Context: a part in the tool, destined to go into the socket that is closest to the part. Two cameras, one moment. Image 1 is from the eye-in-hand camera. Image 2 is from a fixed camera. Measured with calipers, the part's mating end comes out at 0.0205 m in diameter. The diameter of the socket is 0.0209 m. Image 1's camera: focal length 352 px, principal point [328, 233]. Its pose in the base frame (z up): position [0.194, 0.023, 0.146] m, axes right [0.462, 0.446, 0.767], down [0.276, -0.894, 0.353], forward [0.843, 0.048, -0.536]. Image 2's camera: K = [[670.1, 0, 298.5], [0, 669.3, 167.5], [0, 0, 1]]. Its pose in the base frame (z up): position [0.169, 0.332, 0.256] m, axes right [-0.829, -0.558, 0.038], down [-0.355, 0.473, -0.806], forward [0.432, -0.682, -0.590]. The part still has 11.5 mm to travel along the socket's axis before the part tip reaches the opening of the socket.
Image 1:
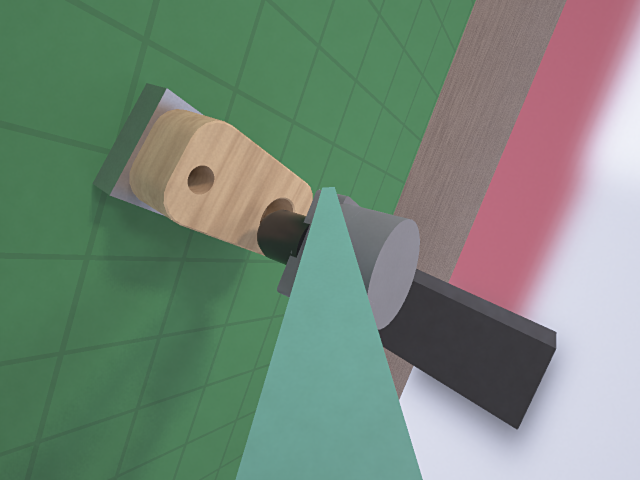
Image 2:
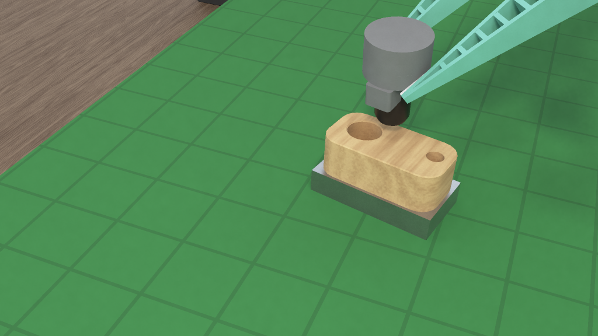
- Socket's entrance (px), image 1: [278, 220]
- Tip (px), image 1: [272, 232]
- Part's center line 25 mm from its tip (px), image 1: [321, 249]
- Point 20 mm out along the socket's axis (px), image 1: [310, 236]
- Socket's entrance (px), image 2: [364, 130]
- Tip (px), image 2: [391, 116]
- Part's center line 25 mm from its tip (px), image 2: [394, 81]
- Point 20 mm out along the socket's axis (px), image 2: [368, 101]
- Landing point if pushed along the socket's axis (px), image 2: [389, 133]
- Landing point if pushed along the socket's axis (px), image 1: [253, 222]
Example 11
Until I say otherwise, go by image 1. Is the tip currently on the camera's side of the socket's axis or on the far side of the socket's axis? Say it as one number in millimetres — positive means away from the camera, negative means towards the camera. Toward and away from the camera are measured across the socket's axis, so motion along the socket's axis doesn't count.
-13.5
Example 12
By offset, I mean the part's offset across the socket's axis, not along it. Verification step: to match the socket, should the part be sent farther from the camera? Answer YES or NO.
YES
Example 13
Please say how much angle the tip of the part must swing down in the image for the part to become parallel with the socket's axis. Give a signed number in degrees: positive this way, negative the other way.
-6.3
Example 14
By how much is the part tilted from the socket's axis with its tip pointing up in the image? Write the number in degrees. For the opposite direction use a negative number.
-6.3
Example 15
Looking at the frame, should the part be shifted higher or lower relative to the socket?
Higher
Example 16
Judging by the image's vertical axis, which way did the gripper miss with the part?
Down
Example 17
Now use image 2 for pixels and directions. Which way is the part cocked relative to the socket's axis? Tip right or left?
Right
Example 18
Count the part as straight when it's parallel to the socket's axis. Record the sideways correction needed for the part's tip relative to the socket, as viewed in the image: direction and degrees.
Left, 2.2°
